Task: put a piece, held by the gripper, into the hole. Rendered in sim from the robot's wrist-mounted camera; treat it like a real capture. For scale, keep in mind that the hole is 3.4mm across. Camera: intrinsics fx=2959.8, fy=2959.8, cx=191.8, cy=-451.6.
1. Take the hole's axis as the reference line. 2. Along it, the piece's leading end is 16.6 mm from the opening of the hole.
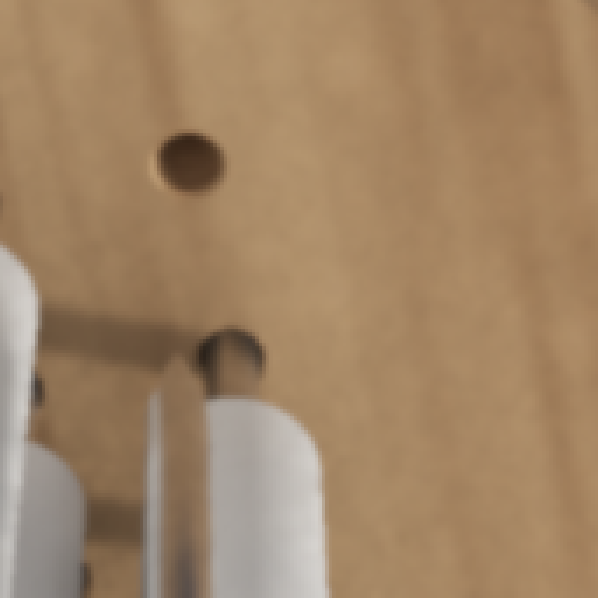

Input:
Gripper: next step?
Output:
It's lined up and straight, so push it straight in.
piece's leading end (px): (176, 356)
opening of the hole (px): (188, 165)
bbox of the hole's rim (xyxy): [155, 135, 222, 195]
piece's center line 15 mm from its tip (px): (180, 578)
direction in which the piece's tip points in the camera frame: [-0.01, -0.34, 0.94]
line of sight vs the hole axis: 30°
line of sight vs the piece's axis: 35°
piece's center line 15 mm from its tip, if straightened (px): (172, 568)
